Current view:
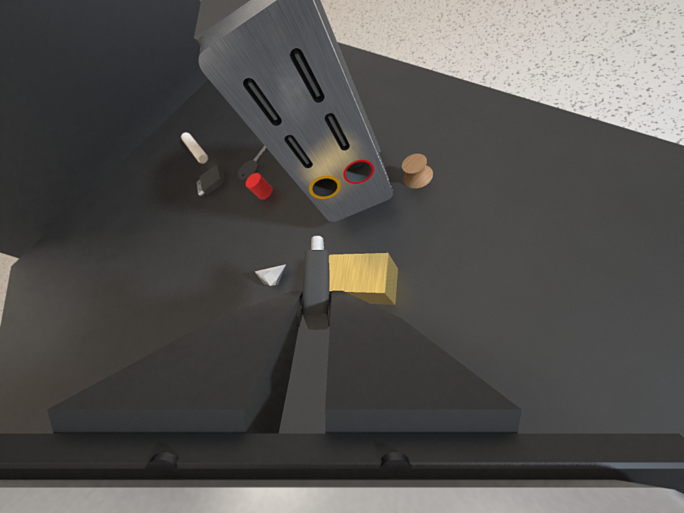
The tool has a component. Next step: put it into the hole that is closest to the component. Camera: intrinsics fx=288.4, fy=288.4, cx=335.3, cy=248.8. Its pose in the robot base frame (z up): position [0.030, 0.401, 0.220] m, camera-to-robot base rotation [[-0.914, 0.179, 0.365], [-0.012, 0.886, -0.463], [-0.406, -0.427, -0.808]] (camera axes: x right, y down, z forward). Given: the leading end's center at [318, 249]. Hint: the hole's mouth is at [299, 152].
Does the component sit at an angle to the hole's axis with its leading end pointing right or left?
Right
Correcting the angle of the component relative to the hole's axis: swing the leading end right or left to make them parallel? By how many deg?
9° left
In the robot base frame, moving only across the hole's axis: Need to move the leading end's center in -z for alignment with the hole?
No
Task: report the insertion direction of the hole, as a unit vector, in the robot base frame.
[0.20, -0.98, 0.00]
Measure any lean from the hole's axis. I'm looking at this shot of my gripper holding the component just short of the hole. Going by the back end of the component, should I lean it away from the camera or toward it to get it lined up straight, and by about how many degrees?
Toward the camera, 4°
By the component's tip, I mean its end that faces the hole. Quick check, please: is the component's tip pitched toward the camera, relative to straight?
Yes
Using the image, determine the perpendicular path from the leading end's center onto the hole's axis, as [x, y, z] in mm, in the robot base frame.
[-0.1, 0.0, 5.2]
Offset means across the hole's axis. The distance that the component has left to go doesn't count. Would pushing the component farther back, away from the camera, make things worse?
Yes
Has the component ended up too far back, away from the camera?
Yes
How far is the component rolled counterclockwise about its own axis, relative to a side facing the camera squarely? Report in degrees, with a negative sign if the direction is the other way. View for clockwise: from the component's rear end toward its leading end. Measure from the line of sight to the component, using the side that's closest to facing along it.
4
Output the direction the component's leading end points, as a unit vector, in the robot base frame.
[0.02, -1.00, 0.00]
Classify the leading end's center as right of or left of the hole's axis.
Right
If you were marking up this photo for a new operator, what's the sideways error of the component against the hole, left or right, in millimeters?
Right, 2 mm
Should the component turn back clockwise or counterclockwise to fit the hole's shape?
counterclockwise
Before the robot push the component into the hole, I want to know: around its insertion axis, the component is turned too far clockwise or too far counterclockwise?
Too far clockwise
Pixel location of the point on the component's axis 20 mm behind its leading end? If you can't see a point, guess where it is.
[317, 288]
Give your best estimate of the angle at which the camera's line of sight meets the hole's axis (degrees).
39
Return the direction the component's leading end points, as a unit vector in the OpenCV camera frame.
[-0.01, -0.88, 0.47]
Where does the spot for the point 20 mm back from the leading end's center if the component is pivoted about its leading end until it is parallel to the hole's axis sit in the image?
[324, 286]
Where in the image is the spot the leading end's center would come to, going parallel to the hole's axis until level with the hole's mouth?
[303, 158]
